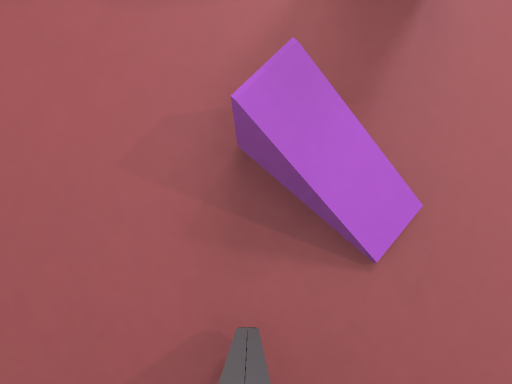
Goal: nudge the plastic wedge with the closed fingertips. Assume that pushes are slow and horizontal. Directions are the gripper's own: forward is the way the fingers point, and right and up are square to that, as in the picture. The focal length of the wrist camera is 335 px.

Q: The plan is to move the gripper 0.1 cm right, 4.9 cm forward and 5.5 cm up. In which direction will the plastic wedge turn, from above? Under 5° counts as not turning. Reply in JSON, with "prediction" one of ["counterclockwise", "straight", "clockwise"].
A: {"prediction": "clockwise"}

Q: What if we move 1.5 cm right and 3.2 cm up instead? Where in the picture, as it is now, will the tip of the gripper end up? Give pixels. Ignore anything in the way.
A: [299, 255]
